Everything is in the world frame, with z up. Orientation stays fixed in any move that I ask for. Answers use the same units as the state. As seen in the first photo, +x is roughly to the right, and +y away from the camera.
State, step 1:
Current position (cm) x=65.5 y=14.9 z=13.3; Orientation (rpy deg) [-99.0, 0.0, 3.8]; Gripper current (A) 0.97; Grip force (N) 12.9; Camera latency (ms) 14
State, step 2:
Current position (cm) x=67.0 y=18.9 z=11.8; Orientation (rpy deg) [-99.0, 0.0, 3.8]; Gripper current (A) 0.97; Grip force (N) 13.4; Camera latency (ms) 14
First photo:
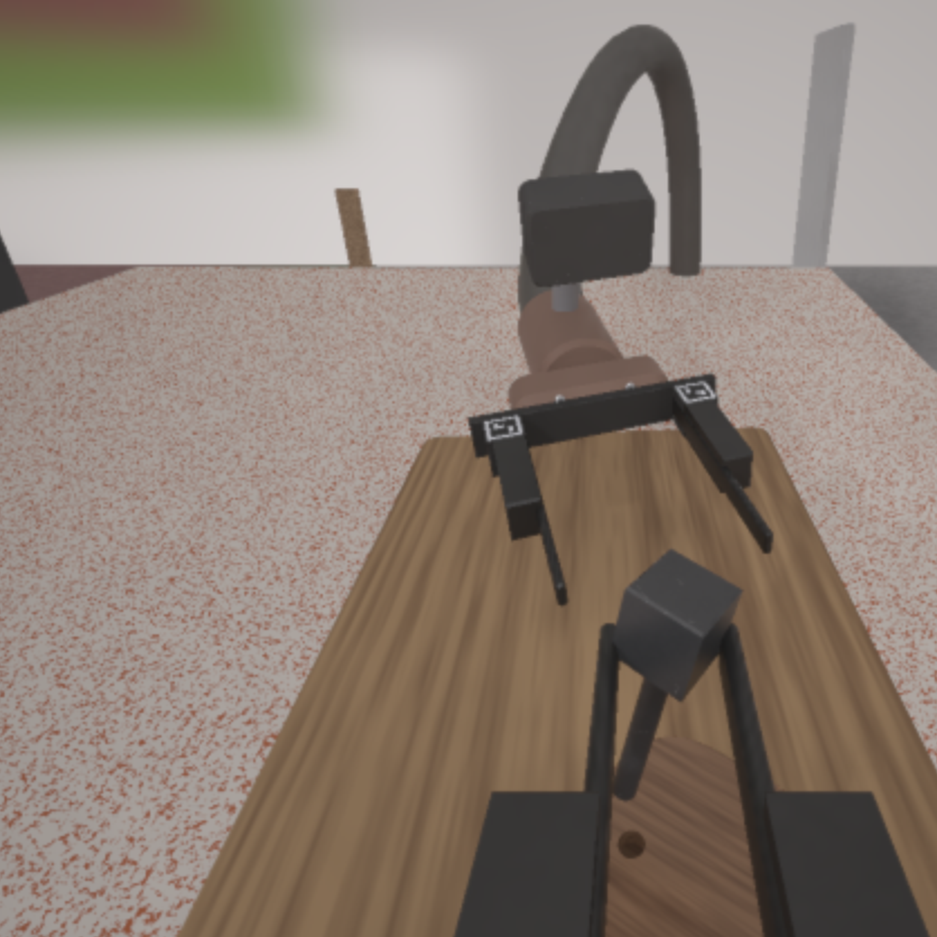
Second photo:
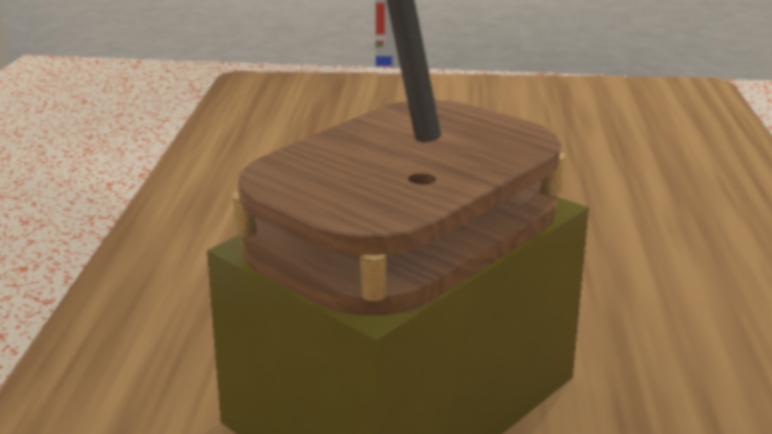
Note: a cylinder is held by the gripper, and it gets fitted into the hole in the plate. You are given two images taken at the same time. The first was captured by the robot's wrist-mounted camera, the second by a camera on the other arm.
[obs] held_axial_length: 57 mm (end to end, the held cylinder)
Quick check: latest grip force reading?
13.4 N

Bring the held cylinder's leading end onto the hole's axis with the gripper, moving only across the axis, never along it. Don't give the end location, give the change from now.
x=0.2 y=-0.5 z=0.0

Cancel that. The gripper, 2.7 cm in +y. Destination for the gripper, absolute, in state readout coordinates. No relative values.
x=67.0 y=21.6 z=11.8
